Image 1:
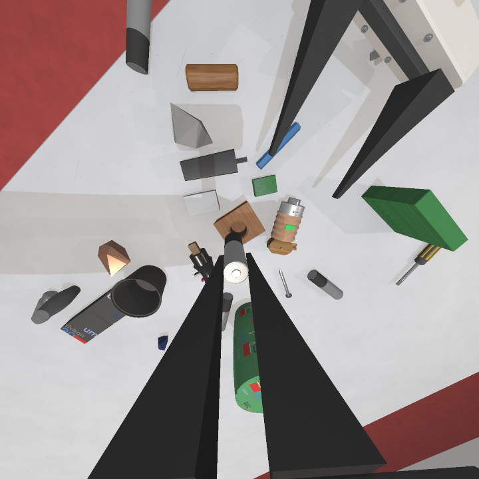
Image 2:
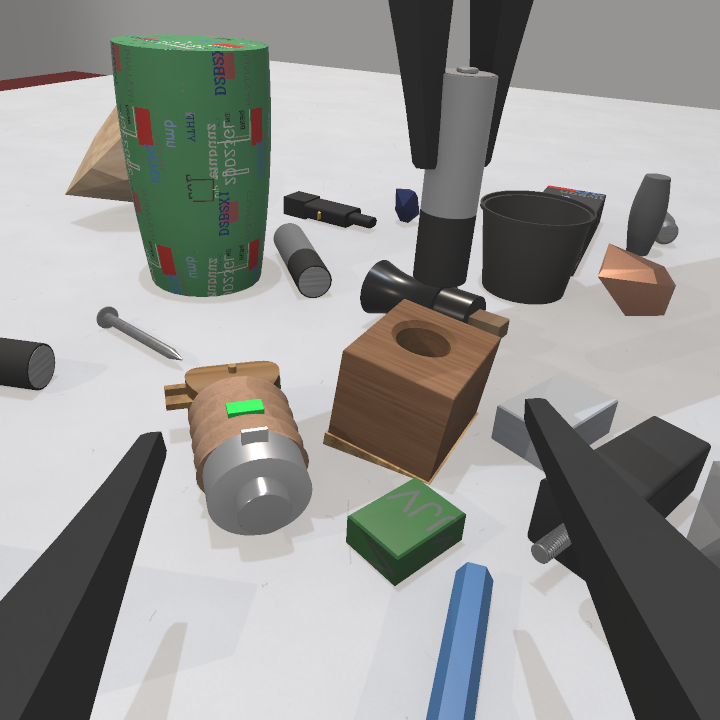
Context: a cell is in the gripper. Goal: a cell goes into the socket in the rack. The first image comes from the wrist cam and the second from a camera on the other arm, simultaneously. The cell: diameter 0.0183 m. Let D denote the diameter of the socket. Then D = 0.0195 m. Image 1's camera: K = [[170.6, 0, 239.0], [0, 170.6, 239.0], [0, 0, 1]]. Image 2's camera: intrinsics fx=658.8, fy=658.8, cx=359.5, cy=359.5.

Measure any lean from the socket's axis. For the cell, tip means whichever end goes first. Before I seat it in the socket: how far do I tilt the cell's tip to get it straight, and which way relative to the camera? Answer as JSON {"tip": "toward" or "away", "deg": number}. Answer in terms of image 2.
{"tip": "away", "deg": 3}
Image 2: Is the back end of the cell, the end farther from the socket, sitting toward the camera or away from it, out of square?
Away from it
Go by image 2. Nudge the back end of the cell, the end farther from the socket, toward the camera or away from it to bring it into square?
Toward the camera
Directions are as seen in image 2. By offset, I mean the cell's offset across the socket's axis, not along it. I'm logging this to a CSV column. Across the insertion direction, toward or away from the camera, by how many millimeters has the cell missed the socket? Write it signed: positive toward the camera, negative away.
-9.5
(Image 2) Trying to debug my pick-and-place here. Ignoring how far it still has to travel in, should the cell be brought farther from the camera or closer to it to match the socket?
Closer
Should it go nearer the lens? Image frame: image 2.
Yes
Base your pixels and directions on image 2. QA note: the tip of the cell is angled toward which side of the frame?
Right
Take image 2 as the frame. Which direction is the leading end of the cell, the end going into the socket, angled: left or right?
right
